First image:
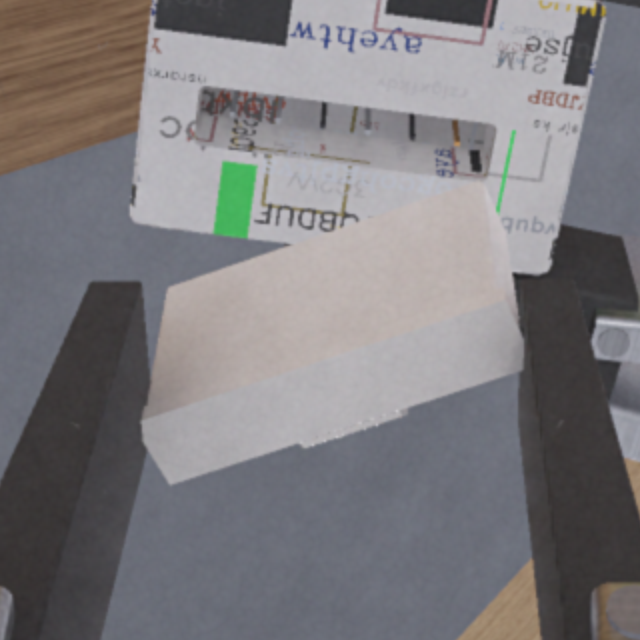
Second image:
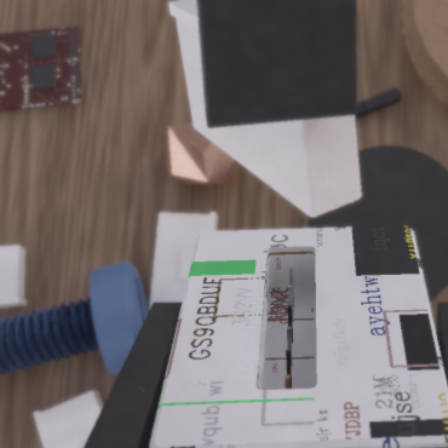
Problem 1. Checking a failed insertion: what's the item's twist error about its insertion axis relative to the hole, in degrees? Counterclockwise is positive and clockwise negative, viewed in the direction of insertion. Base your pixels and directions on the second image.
31°

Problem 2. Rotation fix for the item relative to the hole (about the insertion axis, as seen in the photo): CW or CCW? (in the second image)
CW

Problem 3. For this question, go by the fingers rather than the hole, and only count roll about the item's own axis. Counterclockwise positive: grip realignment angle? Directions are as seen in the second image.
-21°

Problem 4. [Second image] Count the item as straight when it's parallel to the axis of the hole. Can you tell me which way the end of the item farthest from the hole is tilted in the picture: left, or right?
Left

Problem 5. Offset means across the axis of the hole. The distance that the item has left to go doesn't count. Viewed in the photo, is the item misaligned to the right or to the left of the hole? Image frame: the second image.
Left
